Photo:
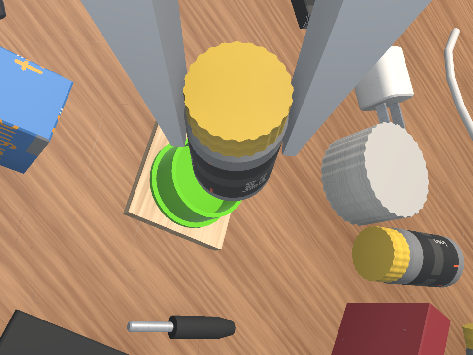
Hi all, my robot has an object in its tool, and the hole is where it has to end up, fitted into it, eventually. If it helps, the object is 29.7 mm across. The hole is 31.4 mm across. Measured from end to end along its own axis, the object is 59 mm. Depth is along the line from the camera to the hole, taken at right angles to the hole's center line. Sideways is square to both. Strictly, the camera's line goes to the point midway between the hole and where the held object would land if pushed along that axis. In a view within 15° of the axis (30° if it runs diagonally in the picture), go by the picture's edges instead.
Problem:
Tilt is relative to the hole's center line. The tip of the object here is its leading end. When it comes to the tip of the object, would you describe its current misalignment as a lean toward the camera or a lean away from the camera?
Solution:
Away

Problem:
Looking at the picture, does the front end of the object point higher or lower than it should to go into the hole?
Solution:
lower
